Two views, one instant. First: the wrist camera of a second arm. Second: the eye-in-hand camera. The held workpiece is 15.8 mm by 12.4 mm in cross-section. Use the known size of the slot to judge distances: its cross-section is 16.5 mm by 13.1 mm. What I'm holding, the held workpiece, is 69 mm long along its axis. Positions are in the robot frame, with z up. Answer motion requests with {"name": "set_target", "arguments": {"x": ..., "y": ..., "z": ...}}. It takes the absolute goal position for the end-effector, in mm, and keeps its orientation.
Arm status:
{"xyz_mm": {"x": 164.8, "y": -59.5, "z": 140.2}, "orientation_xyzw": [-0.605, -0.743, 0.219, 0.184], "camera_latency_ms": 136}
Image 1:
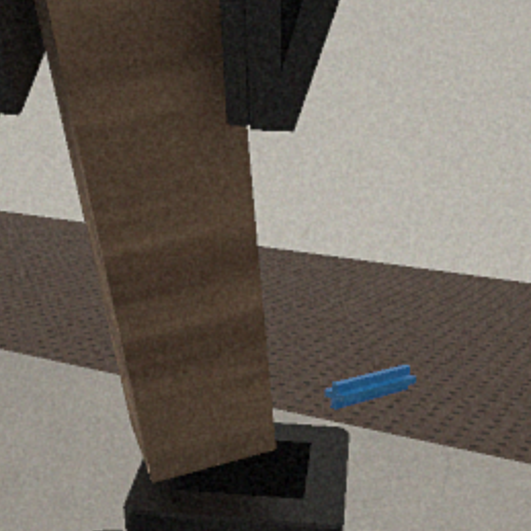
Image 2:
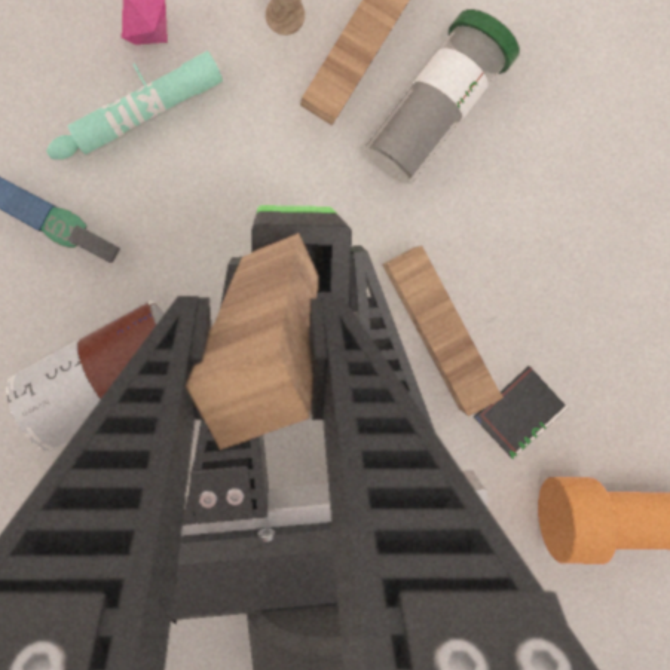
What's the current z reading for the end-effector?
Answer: 140.2
